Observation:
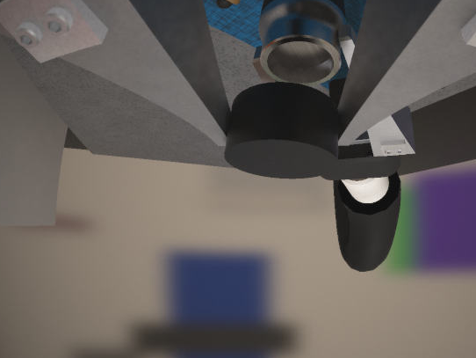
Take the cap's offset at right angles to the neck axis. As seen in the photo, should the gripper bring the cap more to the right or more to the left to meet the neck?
It should bring it more to the right.
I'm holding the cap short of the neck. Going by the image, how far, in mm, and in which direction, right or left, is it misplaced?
5.5 mm, left
